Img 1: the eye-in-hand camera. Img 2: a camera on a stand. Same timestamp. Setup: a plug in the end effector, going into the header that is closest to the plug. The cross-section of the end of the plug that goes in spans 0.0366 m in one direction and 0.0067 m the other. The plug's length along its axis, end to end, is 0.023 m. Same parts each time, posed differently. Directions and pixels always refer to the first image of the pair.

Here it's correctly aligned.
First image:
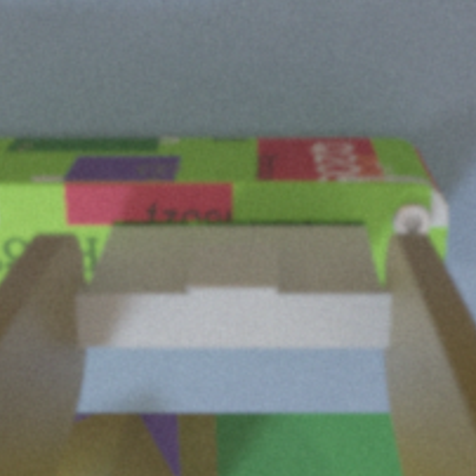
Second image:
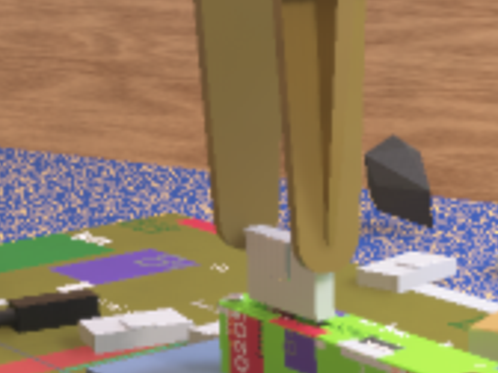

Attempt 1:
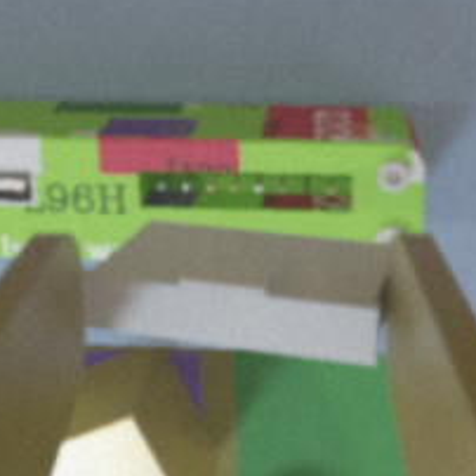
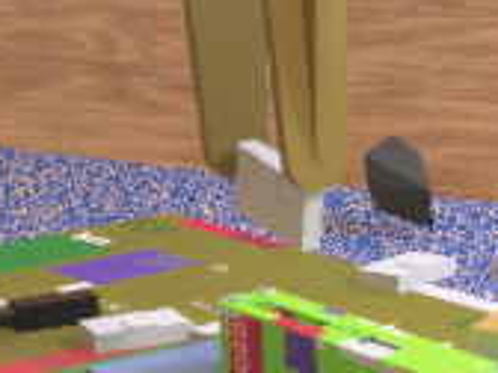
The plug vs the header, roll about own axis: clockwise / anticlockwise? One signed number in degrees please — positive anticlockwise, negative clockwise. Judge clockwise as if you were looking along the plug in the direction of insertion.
0

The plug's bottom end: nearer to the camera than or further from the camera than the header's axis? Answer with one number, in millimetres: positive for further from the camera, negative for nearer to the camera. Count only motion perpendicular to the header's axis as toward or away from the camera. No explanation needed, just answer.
-1

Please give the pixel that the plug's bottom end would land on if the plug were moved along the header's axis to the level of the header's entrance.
(279, 190)

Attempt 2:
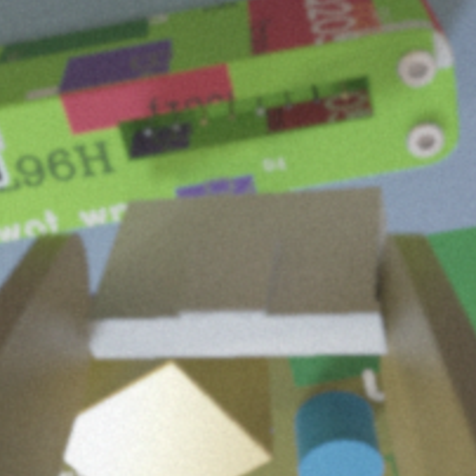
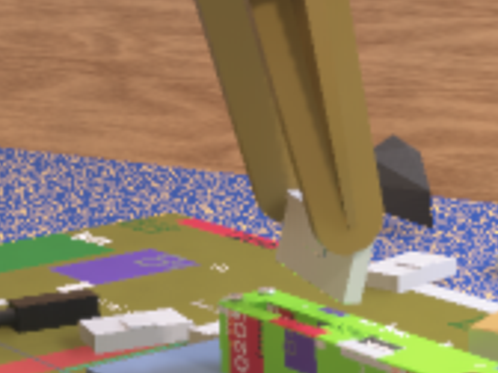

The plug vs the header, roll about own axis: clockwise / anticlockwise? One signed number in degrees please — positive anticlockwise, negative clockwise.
1

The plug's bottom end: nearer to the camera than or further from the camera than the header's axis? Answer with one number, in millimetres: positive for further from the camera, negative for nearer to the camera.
10

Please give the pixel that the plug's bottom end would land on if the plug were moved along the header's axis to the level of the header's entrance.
(254, 176)

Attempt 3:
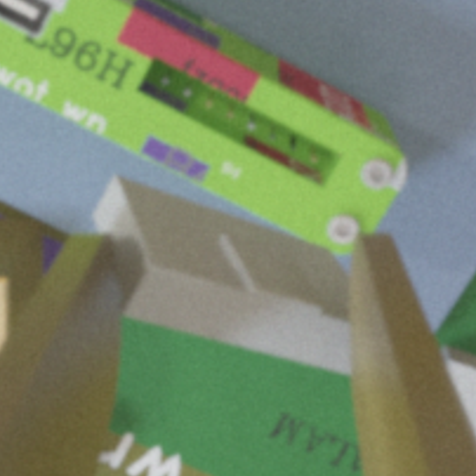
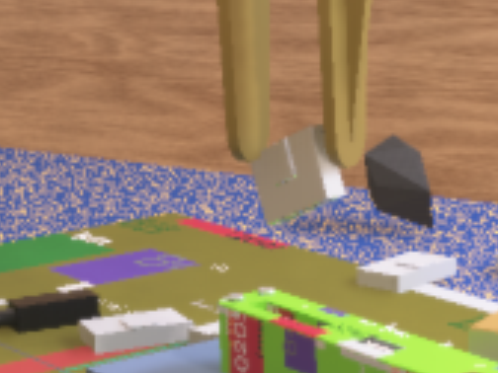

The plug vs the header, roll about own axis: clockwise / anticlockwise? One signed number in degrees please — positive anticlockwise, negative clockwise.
-1

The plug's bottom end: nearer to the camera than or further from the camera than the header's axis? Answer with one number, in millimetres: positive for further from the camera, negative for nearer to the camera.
8

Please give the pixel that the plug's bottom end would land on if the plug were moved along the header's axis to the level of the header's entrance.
(226, 163)

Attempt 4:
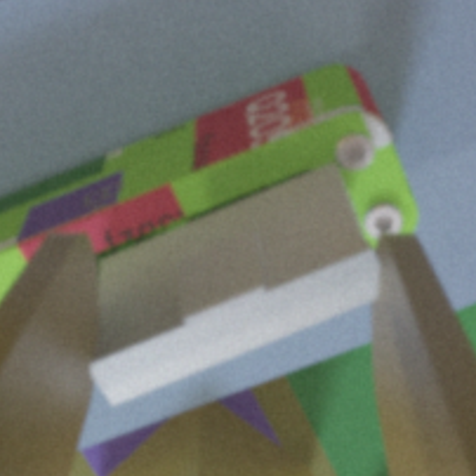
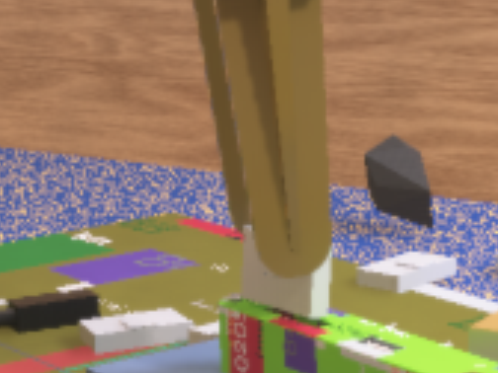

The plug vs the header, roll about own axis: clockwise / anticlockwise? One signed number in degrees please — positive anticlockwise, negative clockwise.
1

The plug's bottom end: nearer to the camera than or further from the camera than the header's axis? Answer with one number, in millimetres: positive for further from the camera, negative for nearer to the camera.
-2

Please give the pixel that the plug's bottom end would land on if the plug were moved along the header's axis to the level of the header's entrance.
(225, 224)
